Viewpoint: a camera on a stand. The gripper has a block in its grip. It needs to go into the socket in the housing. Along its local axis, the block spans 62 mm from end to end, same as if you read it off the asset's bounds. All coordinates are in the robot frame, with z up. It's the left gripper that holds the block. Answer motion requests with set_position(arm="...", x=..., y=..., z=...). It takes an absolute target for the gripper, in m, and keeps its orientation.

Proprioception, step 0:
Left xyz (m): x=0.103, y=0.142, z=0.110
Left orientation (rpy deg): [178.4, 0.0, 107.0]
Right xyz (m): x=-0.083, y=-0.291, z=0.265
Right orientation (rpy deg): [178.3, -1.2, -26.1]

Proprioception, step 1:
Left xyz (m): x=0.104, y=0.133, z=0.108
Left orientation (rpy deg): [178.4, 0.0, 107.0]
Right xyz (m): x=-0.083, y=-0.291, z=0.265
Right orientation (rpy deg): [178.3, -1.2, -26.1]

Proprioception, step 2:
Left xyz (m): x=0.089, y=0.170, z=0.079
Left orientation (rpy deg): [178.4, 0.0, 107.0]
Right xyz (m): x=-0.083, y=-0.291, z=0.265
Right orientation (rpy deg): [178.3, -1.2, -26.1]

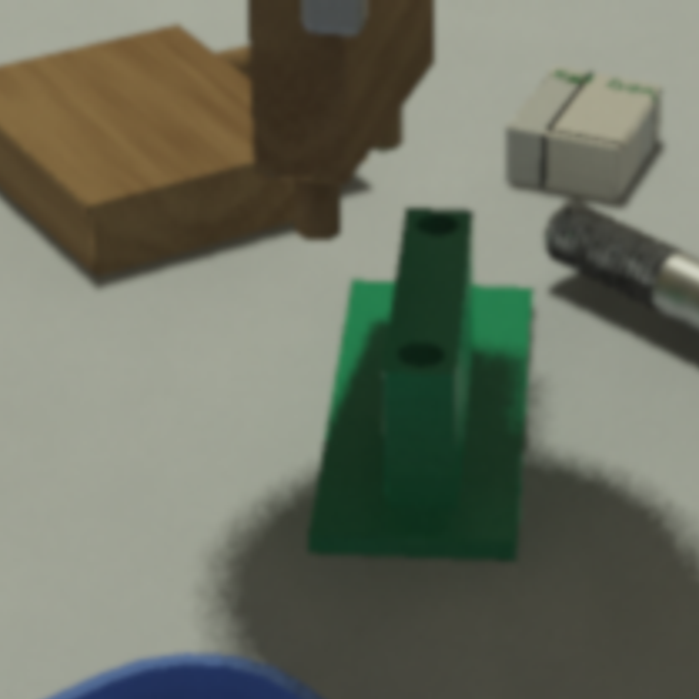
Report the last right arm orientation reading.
[178.3, -1.2, -26.1]
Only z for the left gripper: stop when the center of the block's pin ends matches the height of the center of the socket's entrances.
set_position(arm="left", x=0.089, y=0.170, z=0.069)
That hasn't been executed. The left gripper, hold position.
set_position(arm="left", x=0.089, y=0.170, z=0.079)
